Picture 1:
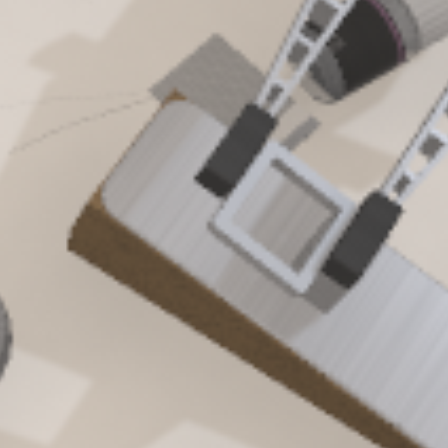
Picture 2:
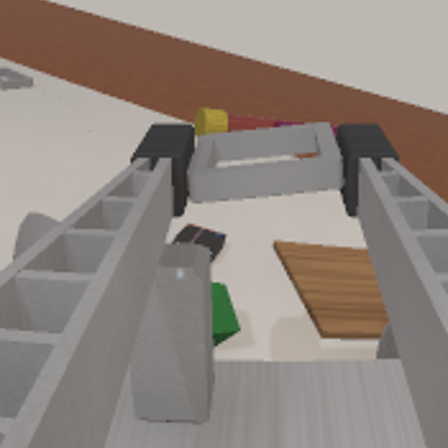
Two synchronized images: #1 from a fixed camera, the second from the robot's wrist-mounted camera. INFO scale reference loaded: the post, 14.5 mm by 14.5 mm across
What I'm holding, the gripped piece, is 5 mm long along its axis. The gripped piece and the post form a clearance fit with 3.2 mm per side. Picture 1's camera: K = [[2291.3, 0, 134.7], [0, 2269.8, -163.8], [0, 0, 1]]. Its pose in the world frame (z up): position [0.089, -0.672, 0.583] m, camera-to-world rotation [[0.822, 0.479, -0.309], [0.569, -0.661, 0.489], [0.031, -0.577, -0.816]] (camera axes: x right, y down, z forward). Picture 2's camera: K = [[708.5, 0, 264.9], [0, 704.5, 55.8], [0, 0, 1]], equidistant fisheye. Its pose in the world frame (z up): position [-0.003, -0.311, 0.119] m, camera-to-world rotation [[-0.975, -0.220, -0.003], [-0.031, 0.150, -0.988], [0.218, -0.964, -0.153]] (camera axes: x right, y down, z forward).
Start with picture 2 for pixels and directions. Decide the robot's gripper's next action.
Swing the gripped piece's back end 6° right, pivoting on its leading end. Move the gripped piece 0.019 m left and 0.012 m closer to the camera. Then guide it straight on.
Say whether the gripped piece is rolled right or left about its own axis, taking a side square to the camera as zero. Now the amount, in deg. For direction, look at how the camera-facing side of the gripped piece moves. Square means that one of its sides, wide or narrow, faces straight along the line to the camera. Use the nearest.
left, 2°
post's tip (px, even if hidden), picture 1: (354,237)
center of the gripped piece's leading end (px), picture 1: (278,220)
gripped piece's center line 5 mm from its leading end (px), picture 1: (286,215)
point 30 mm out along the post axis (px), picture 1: (391,198)
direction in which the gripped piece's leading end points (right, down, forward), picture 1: [-0.30, 0.40, 0.87]
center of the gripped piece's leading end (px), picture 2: (267,172)
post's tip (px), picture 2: (167,254)
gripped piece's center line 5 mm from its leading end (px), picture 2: (264,148)
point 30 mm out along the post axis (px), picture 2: (160,95)
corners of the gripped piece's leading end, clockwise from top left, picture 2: (202,159), (331,145), (345,188), (189,204)
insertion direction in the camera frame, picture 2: [0.00, 0.99, 0.15]
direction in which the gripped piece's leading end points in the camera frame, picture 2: [0.11, 0.98, 0.15]
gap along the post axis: 0.012 m
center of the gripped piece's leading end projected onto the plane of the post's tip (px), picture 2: (266,227)
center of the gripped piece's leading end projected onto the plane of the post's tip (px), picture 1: (266,235)
